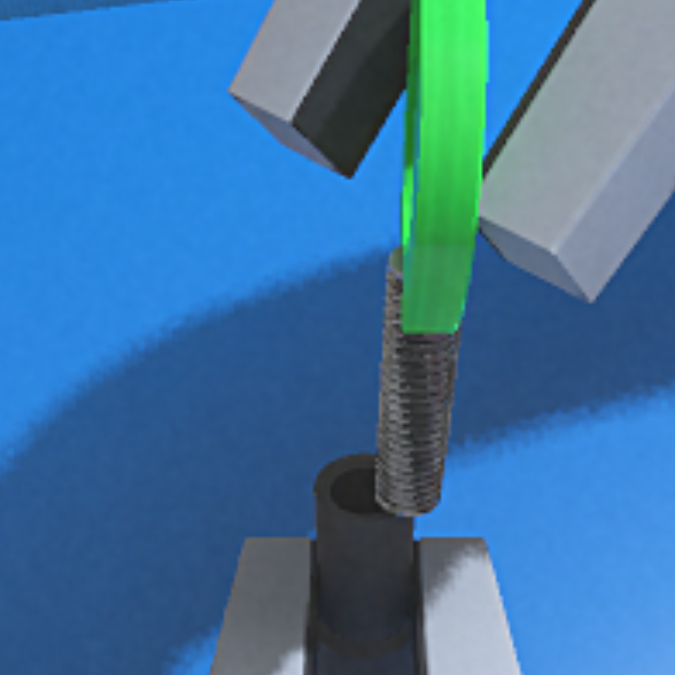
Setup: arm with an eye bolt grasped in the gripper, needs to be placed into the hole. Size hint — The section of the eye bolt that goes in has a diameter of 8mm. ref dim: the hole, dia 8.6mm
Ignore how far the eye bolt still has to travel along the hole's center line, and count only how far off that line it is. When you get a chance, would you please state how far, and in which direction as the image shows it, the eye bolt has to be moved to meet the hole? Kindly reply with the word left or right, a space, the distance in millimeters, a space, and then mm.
left 5.1 mm

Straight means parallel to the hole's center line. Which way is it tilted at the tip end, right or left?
left

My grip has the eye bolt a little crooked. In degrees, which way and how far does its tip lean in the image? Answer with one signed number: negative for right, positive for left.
2°

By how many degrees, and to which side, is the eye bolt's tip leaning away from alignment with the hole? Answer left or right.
2 degrees, left

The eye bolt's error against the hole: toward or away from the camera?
Toward

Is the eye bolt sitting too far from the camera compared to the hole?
No
